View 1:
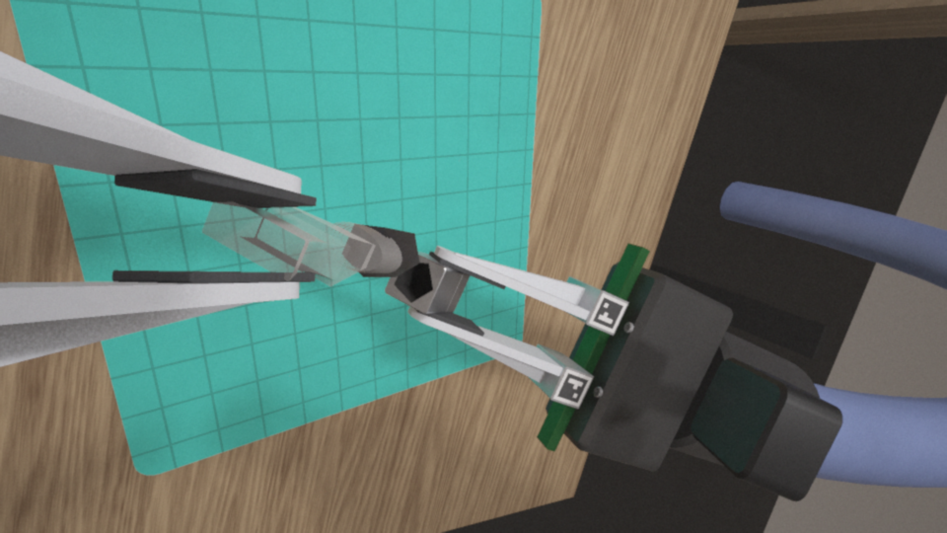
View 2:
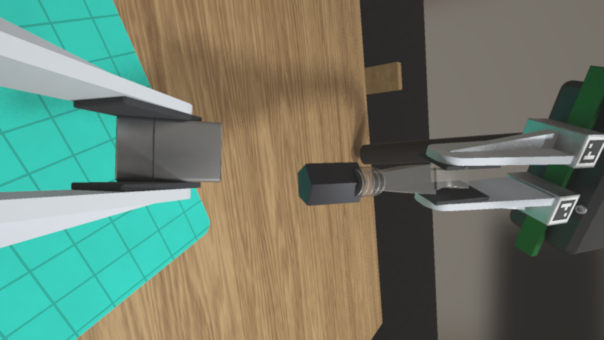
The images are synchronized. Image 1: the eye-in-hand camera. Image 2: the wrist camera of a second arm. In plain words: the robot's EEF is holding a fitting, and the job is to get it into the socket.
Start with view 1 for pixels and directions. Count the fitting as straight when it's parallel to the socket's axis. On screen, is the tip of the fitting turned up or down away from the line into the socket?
up
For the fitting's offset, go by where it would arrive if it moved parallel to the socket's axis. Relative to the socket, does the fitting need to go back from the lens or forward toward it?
Back from the lens, 8 mm.
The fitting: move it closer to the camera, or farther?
Farther
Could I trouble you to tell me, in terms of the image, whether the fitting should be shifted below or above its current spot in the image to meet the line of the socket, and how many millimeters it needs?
Below, 9 mm
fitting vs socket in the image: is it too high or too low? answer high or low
high
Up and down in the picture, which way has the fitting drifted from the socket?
Up
